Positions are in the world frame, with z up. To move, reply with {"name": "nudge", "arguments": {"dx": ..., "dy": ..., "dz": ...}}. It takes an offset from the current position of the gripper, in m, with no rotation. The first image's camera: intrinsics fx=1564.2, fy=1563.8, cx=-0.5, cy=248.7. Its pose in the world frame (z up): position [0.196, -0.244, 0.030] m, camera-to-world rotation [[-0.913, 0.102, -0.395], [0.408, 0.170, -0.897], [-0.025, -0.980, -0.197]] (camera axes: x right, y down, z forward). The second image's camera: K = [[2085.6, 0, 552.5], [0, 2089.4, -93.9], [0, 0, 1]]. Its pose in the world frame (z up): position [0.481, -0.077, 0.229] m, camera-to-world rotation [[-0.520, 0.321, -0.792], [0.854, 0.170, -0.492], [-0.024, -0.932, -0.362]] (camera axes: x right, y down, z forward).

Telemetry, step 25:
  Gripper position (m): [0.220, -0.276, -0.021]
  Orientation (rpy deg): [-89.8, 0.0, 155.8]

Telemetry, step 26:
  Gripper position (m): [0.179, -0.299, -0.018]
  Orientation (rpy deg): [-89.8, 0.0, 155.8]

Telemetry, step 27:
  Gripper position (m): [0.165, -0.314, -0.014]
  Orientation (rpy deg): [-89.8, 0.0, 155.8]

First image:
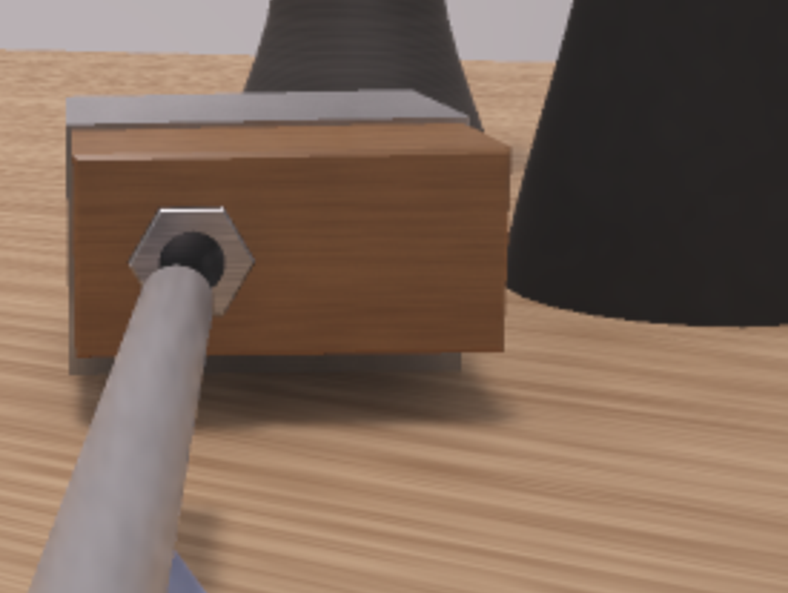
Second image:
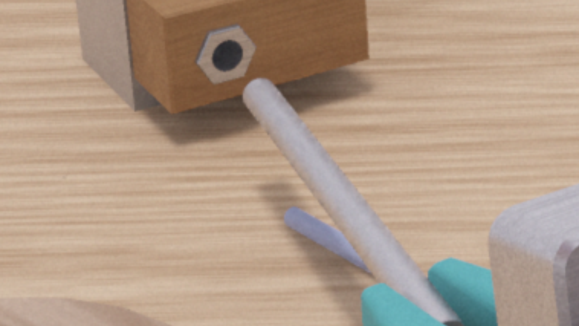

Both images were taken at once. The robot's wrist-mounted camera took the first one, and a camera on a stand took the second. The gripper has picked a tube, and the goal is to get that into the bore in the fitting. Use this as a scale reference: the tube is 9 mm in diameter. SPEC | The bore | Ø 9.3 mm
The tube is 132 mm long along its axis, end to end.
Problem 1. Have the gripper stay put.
{"name": "nudge", "arguments": {"dx": 0.000, "dy": 0.000, "dz": 0.000}}
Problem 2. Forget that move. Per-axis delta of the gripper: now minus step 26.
[-0.014, -0.015, 0.004]
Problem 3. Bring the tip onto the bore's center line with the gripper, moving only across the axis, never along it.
{"name": "nudge", "arguments": {"dx": -0.004, "dy": 0.002, "dz": -0.002}}
